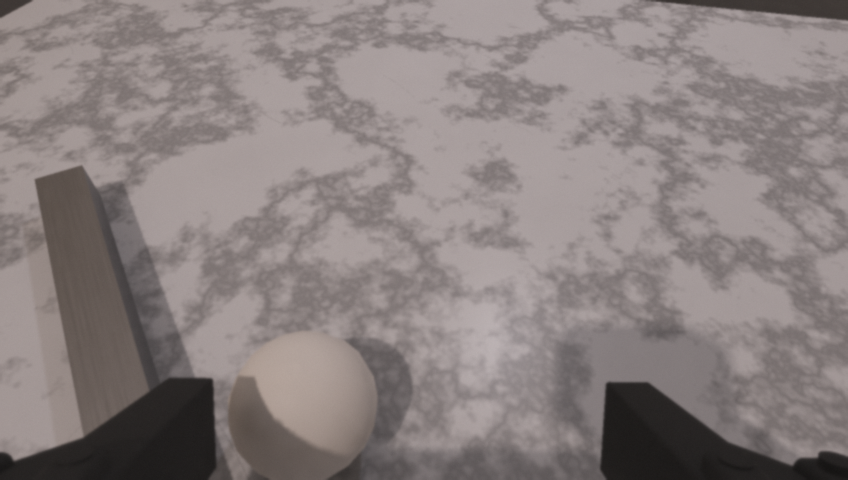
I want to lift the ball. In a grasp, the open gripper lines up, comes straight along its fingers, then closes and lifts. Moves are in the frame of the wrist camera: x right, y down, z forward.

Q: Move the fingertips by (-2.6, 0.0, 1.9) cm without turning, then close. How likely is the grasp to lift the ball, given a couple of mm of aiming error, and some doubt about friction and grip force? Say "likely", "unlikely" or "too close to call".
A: likely

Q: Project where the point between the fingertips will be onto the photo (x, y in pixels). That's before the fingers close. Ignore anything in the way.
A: (312, 397)

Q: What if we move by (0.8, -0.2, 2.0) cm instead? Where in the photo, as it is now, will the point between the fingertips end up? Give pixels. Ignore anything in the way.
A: (445, 390)

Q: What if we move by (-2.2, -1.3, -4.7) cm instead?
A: (221, 465)

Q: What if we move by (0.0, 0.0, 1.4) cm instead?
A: (412, 404)
